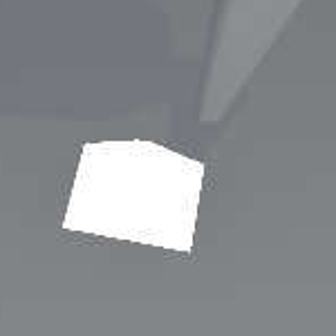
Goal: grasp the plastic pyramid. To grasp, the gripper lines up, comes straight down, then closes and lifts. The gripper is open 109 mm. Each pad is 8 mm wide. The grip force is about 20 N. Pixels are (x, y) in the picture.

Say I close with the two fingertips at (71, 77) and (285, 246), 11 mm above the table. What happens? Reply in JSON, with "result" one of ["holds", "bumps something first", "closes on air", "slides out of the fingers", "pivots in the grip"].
{"result": "slides out of the fingers"}
